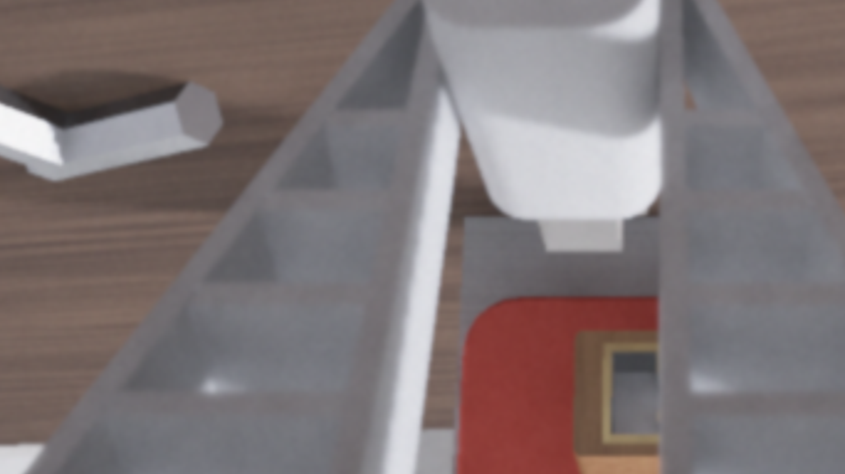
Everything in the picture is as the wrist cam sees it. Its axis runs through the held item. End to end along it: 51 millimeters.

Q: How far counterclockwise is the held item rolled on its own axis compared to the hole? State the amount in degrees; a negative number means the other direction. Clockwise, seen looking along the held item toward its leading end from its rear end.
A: 0
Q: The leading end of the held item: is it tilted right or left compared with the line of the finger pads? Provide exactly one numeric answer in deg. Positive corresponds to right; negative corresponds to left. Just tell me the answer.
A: 1
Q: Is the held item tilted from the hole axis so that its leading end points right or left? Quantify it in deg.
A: 1° right
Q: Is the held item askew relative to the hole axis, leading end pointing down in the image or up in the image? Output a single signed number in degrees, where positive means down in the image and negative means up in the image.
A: 0
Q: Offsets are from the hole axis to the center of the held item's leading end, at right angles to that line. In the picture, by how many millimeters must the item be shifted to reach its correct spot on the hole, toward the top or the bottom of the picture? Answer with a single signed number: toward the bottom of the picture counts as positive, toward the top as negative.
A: +2.6 mm
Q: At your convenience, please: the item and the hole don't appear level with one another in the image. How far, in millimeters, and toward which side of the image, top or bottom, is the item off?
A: Toward the top, 2.6 mm
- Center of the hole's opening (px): (635, 392)
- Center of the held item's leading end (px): (585, 189)
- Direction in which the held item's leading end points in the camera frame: [0.01, 0.38, 0.93]
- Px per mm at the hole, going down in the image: 7.1
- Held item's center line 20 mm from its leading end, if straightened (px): (573, 107)
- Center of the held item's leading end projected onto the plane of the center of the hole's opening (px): (610, 374)
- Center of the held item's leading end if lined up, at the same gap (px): (623, 217)
